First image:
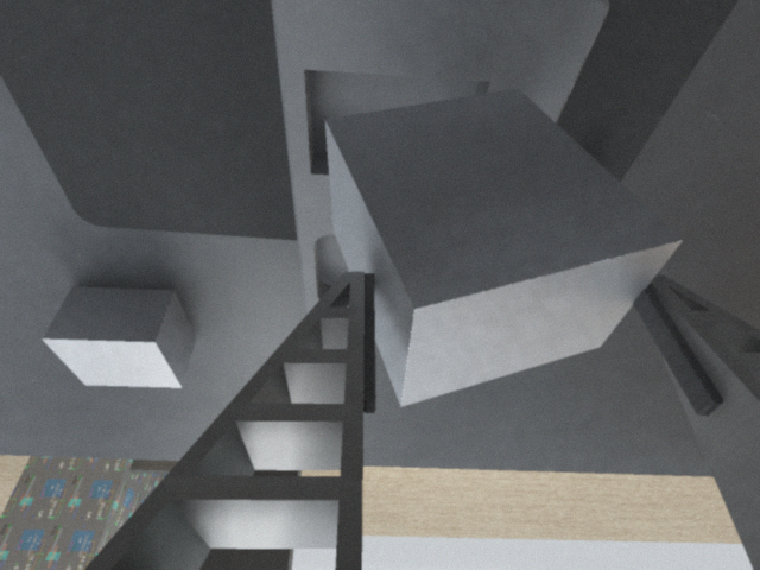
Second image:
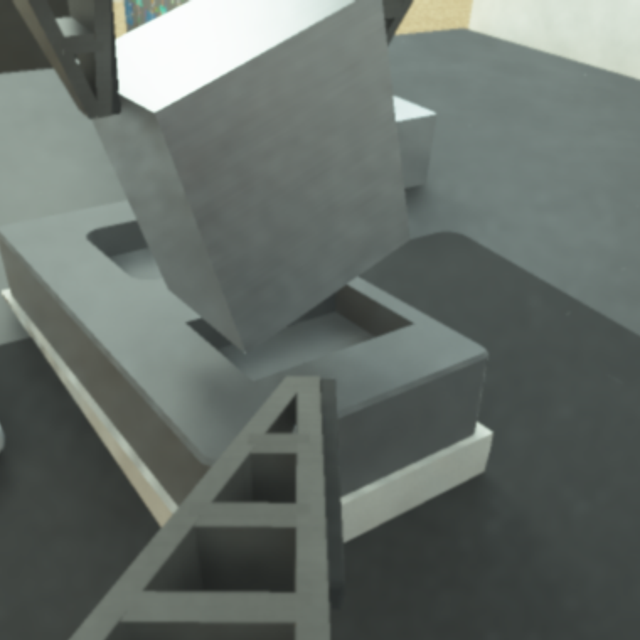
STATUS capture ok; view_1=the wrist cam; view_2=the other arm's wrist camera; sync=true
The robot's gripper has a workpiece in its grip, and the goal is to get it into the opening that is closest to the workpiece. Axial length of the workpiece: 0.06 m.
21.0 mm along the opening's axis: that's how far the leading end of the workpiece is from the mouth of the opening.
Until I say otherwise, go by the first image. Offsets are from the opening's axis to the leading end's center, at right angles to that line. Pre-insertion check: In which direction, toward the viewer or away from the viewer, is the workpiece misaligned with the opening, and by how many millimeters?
Toward the viewer, 3.5 mm
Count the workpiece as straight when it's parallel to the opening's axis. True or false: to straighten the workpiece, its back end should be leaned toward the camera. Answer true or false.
false
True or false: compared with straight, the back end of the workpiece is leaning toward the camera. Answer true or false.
true
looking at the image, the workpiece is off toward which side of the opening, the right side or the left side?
the right side
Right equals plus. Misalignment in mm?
7.8 mm
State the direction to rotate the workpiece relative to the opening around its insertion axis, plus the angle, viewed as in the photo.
clockwise, 3°
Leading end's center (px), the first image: (419, 164)
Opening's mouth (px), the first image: (391, 132)
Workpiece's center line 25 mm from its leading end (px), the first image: (456, 221)
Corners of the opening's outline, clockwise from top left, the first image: (304, 69), (490, 81), (460, 182), (310, 174)
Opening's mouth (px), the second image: (299, 323)
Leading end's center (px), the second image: (286, 265)
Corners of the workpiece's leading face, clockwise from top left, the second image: (168, 289), (319, 192), (410, 239), (246, 354)
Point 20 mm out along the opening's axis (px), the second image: (299, 256)
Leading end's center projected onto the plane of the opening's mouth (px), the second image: (288, 336)
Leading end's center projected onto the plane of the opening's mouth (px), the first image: (415, 120)
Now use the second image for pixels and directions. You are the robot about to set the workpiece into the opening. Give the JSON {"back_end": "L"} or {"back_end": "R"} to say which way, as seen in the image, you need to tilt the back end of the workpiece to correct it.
{"back_end": "R"}
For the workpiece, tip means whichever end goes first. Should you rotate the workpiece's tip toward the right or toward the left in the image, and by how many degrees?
Toward the left, 12°
